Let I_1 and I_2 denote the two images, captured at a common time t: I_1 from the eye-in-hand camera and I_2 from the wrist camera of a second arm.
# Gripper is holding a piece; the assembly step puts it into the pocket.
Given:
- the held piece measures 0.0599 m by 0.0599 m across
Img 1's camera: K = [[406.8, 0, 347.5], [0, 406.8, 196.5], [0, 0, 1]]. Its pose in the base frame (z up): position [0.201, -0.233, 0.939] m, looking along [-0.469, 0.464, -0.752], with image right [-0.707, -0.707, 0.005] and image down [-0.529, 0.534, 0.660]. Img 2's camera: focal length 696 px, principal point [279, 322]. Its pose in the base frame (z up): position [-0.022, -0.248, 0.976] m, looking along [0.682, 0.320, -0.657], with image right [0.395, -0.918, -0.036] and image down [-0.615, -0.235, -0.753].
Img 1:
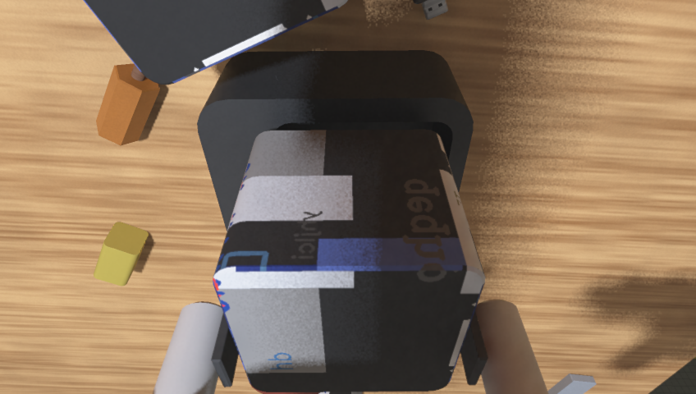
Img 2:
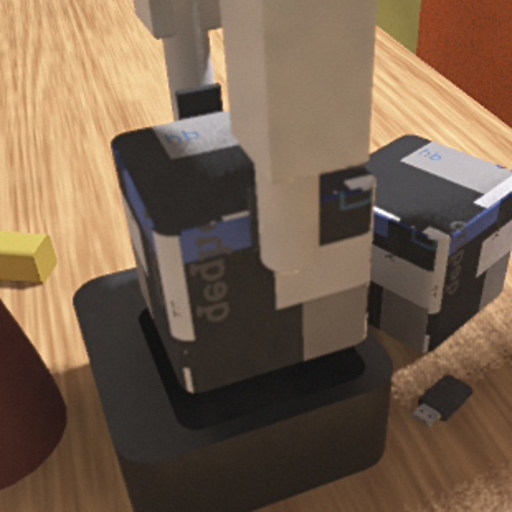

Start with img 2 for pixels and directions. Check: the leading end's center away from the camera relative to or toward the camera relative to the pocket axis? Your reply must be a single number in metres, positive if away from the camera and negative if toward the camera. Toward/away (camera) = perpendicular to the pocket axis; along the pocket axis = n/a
+0.006
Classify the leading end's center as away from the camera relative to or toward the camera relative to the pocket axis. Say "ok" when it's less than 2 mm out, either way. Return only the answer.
Away
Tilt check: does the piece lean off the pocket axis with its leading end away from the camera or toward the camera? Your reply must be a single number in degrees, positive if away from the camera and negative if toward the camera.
0
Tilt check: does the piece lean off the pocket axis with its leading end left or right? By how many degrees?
0°
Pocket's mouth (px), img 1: [361, 192]
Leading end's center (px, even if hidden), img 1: [348, 200]
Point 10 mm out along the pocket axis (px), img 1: [362, 210]
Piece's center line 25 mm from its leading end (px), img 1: [348, 253]
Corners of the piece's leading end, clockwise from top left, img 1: [254, 131], [441, 130], [420, 253], [276, 254]
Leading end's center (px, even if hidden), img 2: [248, 309]
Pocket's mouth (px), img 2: [246, 340]
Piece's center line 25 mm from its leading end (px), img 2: [243, 246]
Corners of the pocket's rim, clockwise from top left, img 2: [134, 310], [295, 266], [373, 373], [182, 435]
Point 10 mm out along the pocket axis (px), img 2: [244, 317]
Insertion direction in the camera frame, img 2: [0.04, 0.75, 0.66]
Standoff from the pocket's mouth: 0.008 m
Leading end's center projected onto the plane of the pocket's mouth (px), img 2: [249, 328]
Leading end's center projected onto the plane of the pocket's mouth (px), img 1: [348, 186]
